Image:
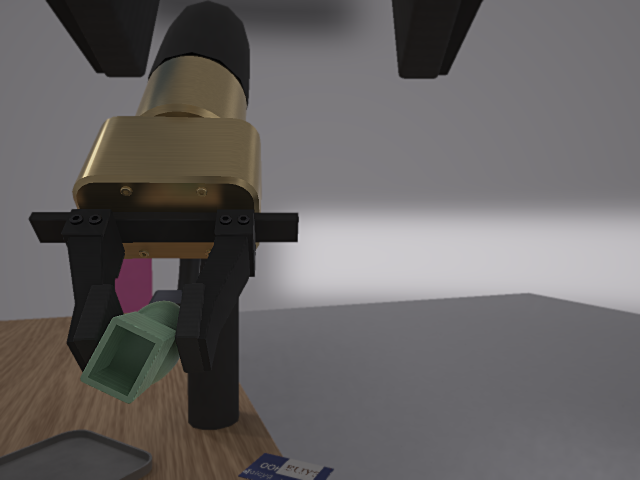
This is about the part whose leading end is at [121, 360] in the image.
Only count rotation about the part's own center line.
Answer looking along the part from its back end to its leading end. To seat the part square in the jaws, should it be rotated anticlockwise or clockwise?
clockwise
